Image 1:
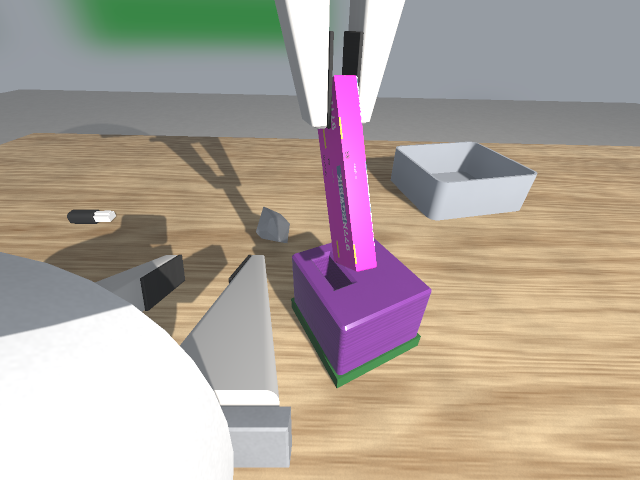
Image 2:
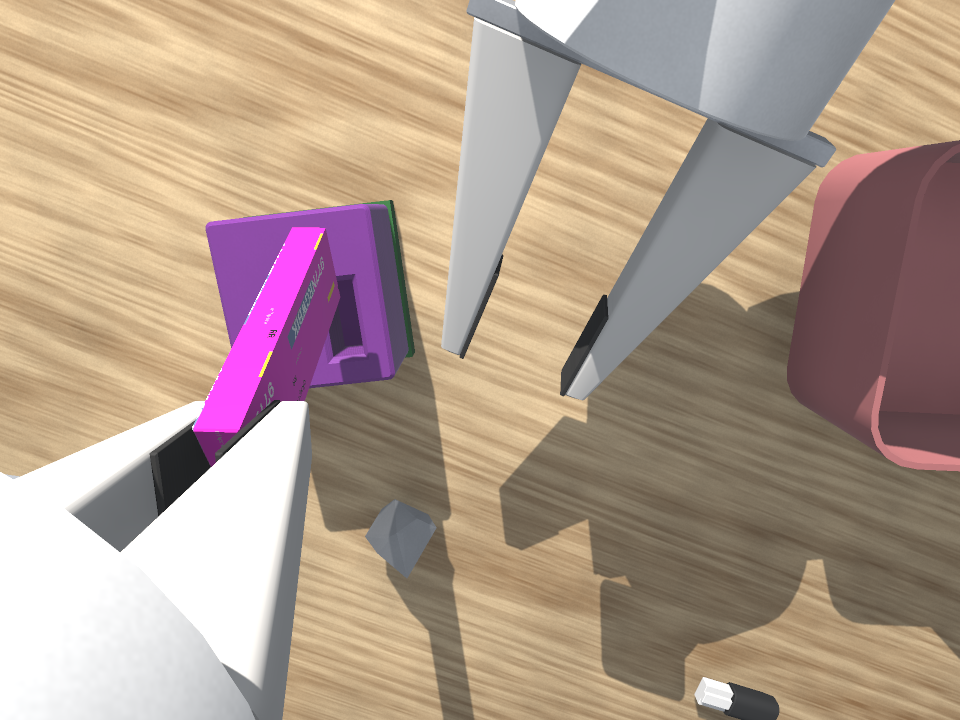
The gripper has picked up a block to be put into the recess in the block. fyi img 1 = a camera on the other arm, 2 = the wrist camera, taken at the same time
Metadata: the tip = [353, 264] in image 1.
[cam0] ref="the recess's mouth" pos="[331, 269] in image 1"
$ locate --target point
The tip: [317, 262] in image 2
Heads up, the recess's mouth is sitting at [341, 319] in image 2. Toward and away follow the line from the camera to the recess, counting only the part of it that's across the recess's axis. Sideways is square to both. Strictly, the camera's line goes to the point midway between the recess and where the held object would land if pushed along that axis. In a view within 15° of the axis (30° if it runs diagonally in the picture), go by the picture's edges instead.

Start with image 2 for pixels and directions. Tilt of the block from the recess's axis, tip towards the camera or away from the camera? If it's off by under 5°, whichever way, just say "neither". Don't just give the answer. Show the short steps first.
Tip at [317, 262]
50 mm back along its center line: [274, 367]
If it were straight, that would be at [265, 279]
The difference has a component of 48.2 px away from the camera
At about 3.67 px/mm, that's 48.2 / 3.67 = 13.1 mm
Its back end leans asin(13.1 / 50) = 15° that way, so its tip points towards the camera
Answer: Towards

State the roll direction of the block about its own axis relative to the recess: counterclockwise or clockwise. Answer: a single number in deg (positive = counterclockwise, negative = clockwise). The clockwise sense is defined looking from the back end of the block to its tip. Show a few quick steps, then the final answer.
Across its tip, its midline runs from [303, 262] to [332, 263]
Matched to the recess, that would run from [303, 264] to [331, 261]
So it's rolled about 6° clockwise
Answer: -6

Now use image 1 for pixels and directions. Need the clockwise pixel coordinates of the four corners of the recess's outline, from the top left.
[312, 258], [329, 253], [352, 281], [334, 287]

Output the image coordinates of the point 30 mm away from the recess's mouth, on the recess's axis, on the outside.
[333, 228]

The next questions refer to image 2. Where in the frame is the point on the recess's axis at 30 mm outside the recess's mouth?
[320, 335]

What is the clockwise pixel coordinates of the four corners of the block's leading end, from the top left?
[294, 228], [324, 228], [339, 295], [311, 294]

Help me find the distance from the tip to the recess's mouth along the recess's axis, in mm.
21.9

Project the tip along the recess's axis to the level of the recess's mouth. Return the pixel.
[333, 257]

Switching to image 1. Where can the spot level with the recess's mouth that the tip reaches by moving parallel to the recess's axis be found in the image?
[350, 295]
